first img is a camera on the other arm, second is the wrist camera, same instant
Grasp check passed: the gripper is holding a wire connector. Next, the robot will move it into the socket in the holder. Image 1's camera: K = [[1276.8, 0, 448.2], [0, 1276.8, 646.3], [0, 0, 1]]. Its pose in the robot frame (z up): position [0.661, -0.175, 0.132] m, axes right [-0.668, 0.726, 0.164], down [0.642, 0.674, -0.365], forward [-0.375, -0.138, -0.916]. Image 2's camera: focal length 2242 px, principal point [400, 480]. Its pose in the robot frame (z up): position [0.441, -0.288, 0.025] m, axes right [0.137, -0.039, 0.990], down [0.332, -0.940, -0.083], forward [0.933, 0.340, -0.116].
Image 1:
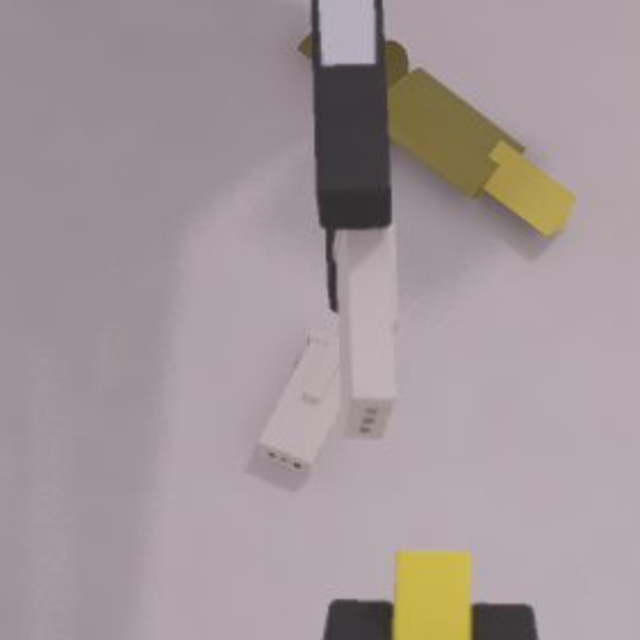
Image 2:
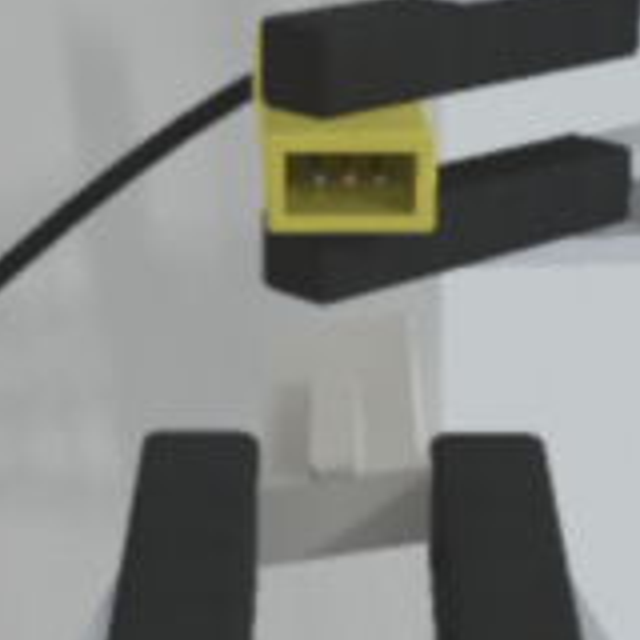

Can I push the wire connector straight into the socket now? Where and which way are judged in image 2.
Not yet. Tilt the wire connector's rear end 4° right and 3° toward the camera, pivoting on its tip. Turn it 10° clockwise, as seen from its rear end. Shift the wire connector 3.1 mm right and 7.5 mm toward the camera. Then guide it straight in.

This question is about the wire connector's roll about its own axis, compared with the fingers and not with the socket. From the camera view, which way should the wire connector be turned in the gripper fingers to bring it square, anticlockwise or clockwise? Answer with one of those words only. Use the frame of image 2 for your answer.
clockwise
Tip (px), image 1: [368, 420]
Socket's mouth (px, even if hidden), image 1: [432, 566]
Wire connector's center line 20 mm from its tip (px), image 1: [362, 271]
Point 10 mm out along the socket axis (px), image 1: [434, 483]
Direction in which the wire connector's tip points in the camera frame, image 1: [0.05, 0.96, -0.27]
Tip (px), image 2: [343, 351]
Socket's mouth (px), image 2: [351, 184]
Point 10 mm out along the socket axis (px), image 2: [358, 217]
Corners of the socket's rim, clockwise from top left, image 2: [284, 152], [417, 152], [416, 215], [284, 215]
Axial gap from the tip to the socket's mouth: 18.2 mm
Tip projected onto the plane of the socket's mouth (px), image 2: [331, 279]
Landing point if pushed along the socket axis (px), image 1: [362, 568]
